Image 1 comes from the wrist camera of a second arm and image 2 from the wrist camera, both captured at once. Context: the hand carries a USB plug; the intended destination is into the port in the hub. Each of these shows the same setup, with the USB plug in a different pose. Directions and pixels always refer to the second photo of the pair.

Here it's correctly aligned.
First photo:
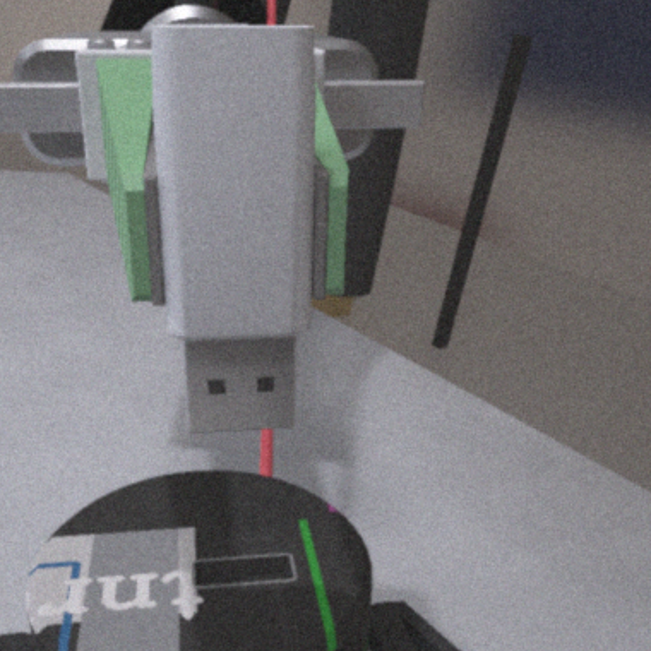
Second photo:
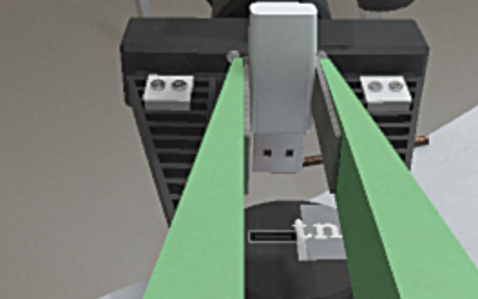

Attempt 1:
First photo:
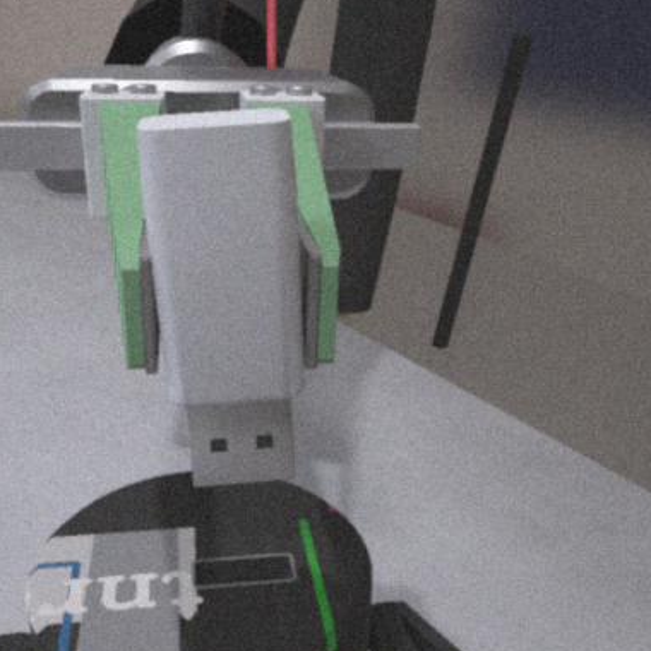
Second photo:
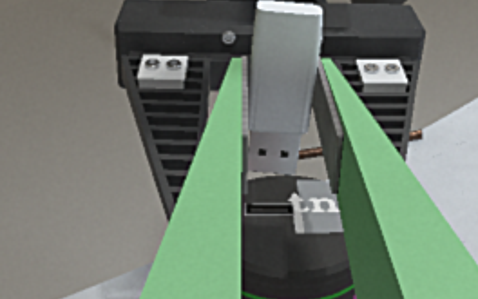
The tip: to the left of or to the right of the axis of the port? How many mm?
Left, 0.3 mm

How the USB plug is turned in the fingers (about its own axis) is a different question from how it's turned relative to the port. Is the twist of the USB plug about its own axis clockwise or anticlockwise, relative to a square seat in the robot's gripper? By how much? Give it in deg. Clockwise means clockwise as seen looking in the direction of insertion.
Clockwise, 2°

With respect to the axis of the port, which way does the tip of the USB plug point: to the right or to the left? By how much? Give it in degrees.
Left, 3°

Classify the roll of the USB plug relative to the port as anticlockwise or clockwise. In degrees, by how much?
Clockwise, 3°
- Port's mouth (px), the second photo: [269, 209]
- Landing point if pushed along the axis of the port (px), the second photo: [267, 213]

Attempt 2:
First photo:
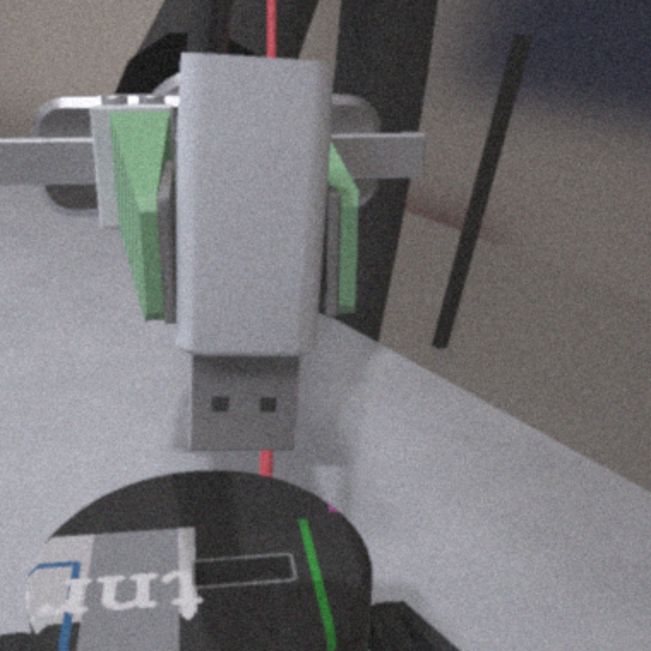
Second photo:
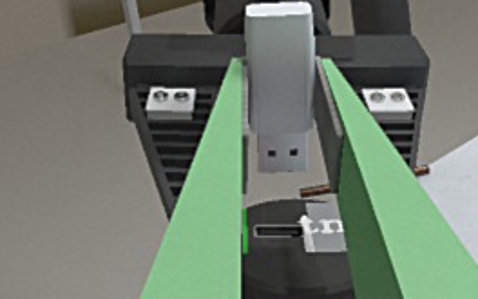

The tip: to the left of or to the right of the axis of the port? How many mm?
0.0 mm

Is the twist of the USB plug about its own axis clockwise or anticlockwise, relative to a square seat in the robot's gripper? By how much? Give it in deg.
0°

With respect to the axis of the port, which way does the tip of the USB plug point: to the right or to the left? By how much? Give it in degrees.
Right, 3°

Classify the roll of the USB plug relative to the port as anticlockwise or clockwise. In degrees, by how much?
Clockwise, 1°
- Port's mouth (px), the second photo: [279, 231]
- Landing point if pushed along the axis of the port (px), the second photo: [279, 231]

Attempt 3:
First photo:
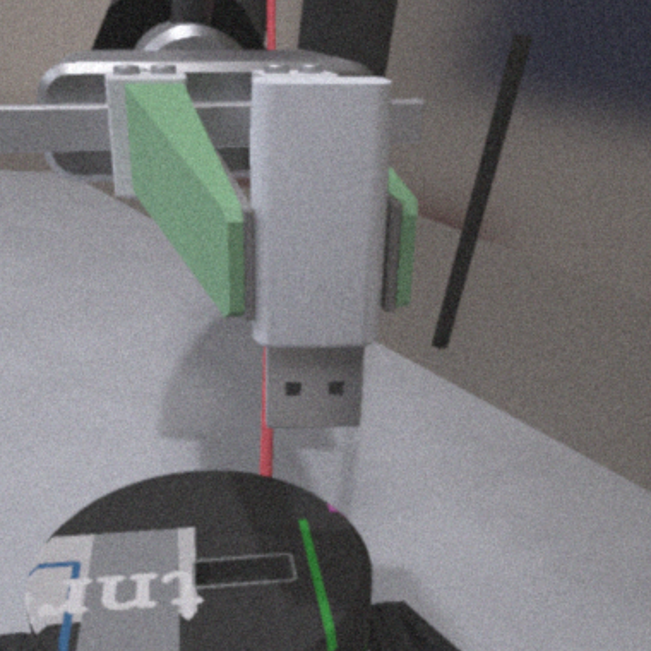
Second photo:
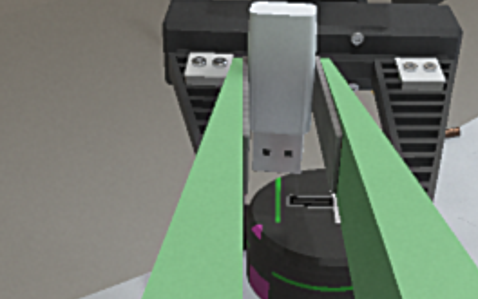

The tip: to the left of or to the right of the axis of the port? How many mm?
Left, 9.4 mm

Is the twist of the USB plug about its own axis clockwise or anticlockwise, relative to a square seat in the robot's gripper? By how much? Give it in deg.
Clockwise, 8°

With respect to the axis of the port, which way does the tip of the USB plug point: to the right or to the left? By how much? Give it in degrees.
0°

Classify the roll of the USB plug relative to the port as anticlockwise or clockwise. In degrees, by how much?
Clockwise, 5°
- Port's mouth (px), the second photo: [311, 201]
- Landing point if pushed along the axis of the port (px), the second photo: [274, 220]

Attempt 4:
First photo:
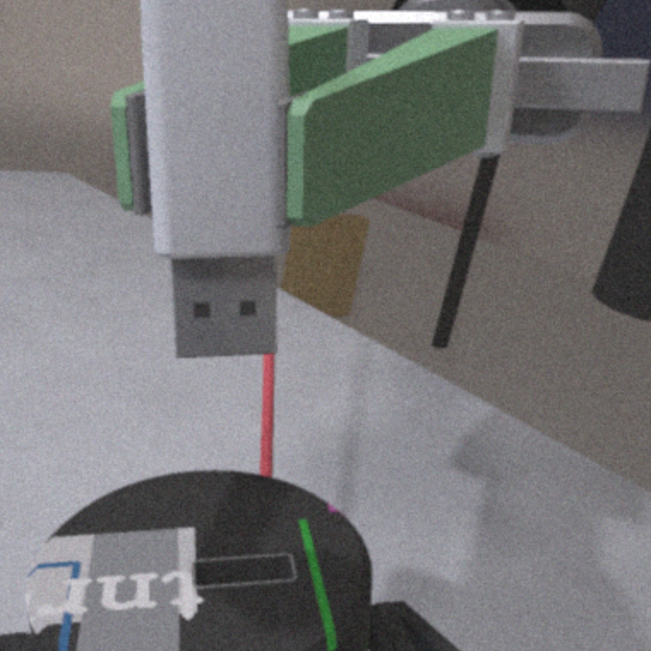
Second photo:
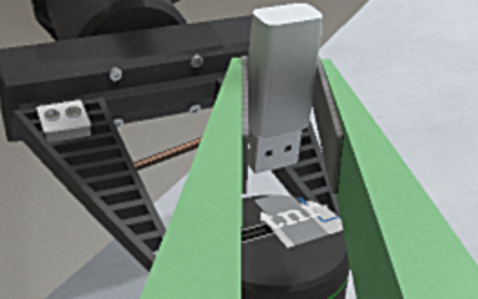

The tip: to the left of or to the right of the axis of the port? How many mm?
Right, 4.6 mm

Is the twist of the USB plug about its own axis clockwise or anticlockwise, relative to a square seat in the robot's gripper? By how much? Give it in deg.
Anticlockwise, 26°

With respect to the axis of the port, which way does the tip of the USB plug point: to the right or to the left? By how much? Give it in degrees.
Left, 3°

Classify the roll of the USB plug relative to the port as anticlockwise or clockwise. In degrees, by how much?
Anticlockwise, 1°
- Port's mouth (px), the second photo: [251, 233]
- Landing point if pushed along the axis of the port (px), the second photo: [268, 247]
